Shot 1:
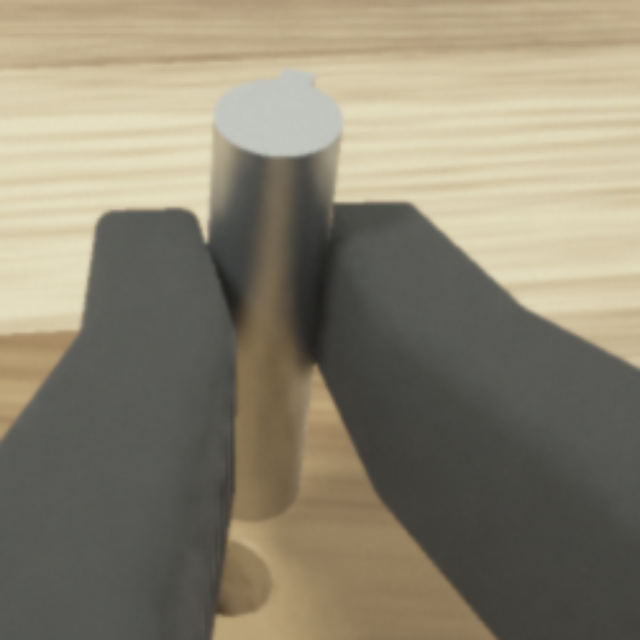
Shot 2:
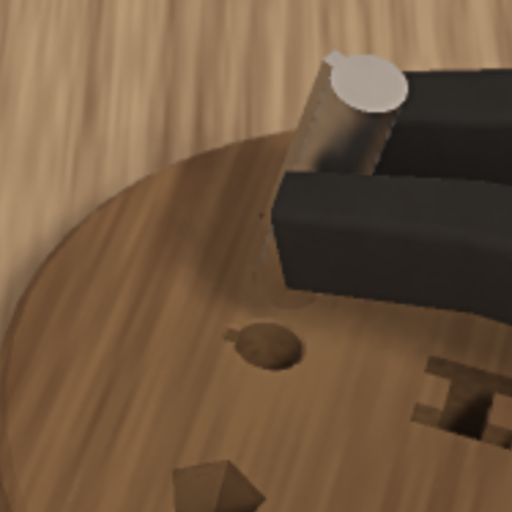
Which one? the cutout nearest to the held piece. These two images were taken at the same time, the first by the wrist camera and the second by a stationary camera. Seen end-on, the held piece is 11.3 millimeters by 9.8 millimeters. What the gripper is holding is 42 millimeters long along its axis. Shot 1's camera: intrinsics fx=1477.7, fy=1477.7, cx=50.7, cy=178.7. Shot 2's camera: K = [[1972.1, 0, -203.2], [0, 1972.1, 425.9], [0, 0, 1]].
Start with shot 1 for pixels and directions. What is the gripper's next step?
Tilt the held piece's top 6° right and 7° away from the camera, pivoting on its tip. Turn it 23° counterclockwise, as seen from its top. Then push it straight in.
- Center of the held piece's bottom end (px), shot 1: (247, 479)
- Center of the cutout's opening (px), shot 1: (223, 572)
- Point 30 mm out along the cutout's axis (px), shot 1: (283, 338)
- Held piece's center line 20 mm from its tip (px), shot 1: (260, 327)
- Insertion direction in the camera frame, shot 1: [-0.11, 0.83, 0.55]
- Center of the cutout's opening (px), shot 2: (269, 343)
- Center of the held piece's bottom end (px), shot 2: (286, 282)
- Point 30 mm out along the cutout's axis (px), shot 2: (310, 192)
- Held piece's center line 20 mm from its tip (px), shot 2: (322, 195)
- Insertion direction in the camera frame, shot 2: [-0.01, 0.66, 0.75]
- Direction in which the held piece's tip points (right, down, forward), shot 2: [-0.04, 0.53, 0.85]
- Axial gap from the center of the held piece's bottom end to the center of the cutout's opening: 1.28 cm
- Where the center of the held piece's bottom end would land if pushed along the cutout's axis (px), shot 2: (269, 343)
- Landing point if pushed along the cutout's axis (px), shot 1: (223, 572)
